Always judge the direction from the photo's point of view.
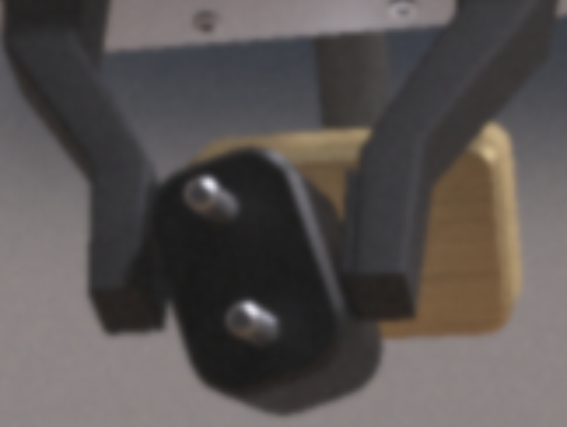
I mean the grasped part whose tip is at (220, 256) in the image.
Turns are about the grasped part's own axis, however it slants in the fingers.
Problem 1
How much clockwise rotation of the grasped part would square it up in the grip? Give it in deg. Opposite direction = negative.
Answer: 16.9
